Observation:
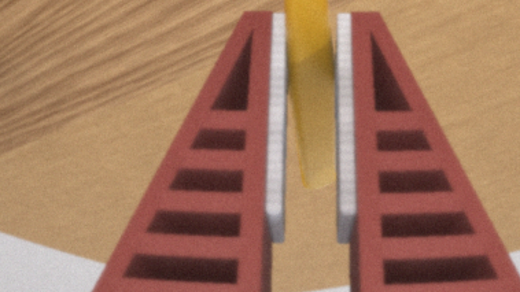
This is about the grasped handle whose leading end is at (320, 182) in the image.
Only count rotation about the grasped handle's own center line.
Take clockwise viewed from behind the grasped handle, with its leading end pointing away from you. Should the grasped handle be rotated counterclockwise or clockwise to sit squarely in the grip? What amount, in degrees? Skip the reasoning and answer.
clockwise, 21 degrees
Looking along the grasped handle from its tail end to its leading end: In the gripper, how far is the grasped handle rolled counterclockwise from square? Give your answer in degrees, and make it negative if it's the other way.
21
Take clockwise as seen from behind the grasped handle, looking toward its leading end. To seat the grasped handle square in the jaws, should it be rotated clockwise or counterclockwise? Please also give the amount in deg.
clockwise, 21 degrees
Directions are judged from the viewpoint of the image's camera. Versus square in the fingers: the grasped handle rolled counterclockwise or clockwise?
counterclockwise
